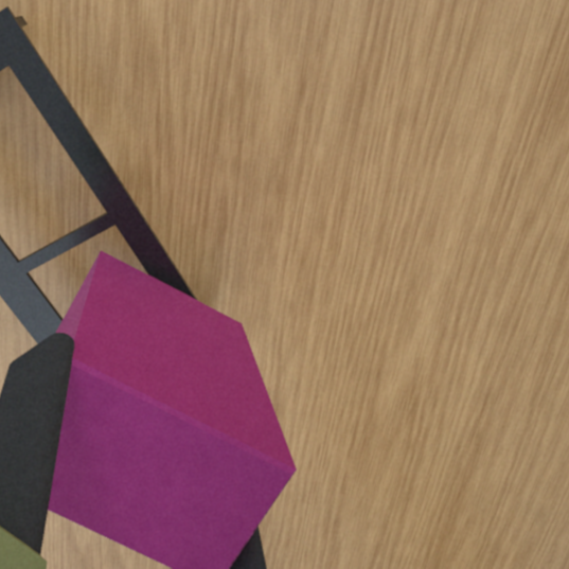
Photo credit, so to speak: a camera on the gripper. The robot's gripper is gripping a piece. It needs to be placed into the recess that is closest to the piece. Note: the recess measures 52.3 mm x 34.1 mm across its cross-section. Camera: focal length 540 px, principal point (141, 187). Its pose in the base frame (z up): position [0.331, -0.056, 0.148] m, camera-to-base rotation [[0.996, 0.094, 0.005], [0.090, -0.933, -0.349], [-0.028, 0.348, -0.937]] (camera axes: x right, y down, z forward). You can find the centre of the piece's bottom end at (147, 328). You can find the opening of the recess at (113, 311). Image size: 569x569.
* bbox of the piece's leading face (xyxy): [58, 253, 237, 399]
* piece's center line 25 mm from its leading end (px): (147, 368)
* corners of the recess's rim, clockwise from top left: (25, 273), (115, 225), (196, 347), (111, 387)
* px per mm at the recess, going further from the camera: 2.6
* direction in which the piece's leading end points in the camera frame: [0.02, -0.19, 0.98]
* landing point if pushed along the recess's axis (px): (147, 317)
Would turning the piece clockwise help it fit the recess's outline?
Yes.
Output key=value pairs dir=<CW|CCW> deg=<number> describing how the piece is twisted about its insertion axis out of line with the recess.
dir=CCW deg=31
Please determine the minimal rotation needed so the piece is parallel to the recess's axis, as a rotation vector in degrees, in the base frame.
[9, 0, 0]
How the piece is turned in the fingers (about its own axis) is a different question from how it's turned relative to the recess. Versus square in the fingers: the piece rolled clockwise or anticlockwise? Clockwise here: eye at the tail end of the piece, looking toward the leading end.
anticlockwise
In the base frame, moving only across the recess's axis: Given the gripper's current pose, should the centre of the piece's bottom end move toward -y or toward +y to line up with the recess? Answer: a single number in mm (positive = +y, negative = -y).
1.1
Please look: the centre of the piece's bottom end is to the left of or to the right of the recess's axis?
right
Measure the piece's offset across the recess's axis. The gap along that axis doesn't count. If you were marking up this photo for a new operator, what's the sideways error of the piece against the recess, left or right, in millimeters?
Right, 11.7 mm
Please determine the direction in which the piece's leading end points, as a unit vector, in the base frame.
[0.00, -0.16, -0.99]
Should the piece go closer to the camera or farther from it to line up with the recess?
Closer
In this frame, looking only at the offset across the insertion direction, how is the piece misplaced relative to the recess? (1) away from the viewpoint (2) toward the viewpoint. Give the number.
1
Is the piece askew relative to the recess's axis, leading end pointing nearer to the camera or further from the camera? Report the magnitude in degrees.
9° further
